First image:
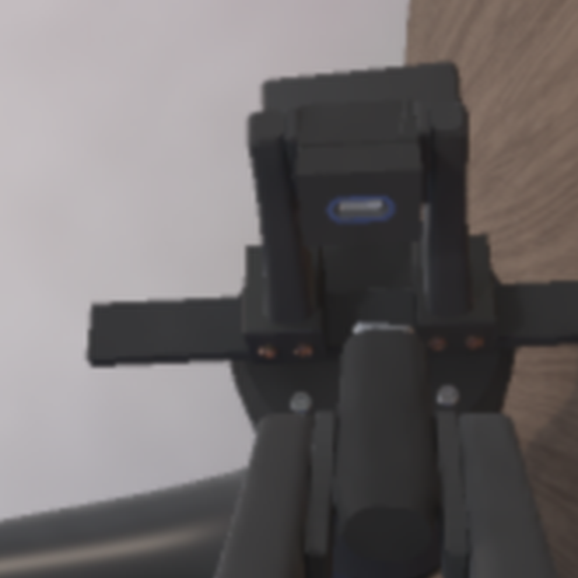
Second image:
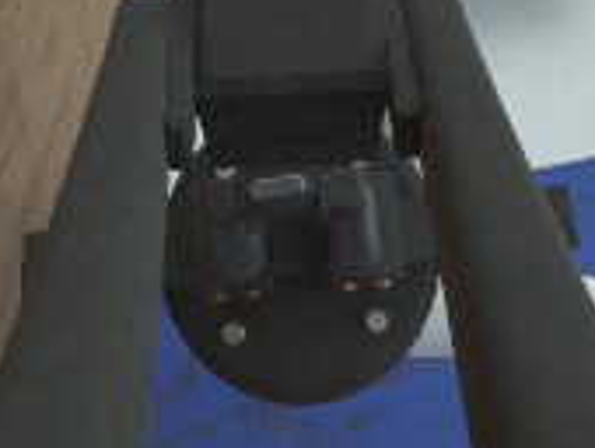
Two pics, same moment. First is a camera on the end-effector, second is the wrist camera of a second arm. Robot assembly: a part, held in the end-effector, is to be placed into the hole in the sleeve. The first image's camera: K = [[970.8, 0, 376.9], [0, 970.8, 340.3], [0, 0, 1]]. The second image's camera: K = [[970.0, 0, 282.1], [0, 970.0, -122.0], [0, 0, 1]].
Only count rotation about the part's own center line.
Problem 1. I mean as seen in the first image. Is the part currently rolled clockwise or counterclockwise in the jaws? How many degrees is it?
clockwise, 4 degrees

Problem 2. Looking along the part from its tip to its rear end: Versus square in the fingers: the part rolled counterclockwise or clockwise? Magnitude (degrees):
counterclockwise, 4 degrees
